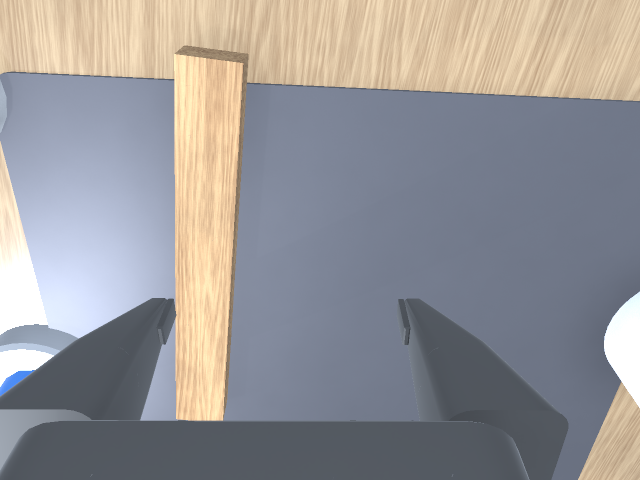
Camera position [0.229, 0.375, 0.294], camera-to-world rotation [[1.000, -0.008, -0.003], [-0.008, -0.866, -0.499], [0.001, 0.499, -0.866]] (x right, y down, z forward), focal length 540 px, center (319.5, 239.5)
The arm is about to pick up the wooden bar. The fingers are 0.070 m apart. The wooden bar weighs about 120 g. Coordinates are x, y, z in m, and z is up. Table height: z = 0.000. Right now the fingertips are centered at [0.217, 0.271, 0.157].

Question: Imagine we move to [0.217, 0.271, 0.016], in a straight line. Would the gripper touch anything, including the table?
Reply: Yes
